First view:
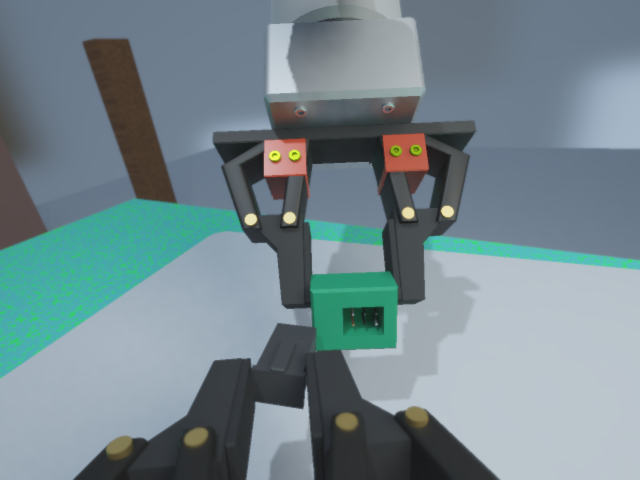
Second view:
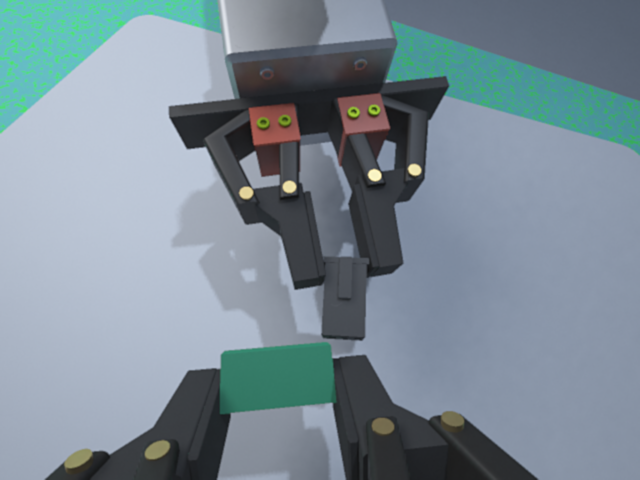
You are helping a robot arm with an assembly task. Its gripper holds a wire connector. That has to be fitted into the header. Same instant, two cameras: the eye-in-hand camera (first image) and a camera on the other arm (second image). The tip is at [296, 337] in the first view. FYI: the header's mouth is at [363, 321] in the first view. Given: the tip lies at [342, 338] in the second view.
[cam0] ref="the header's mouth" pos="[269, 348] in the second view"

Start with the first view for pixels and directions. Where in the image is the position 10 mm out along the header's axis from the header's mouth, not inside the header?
[366, 336]
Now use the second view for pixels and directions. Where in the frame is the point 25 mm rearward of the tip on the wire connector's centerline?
[345, 266]
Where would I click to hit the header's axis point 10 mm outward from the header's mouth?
[267, 316]
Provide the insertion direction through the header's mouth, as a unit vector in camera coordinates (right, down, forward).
[0.08, 0.94, -0.32]
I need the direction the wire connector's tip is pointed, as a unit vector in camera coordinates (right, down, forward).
[-0.06, 0.93, -0.35]
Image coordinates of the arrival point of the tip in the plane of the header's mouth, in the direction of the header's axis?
[343, 342]
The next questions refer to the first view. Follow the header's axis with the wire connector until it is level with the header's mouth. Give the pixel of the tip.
[297, 336]
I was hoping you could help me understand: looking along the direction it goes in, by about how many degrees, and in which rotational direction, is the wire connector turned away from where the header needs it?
5° clockwise
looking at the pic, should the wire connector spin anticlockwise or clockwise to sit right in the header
anticlockwise
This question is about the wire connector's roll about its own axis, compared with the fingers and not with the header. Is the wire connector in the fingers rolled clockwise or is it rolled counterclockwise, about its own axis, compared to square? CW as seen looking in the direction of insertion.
clockwise
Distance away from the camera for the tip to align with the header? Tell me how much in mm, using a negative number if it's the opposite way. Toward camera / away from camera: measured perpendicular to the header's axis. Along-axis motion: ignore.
-4.6
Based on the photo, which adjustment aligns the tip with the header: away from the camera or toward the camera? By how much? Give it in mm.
toward, 4.6 mm
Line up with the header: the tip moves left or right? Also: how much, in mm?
right, 24.3 mm
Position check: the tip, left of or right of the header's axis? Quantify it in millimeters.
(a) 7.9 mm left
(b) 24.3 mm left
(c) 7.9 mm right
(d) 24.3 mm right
b
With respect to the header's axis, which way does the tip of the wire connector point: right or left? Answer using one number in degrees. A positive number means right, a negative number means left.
+8
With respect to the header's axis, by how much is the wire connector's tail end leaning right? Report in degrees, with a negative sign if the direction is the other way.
-8
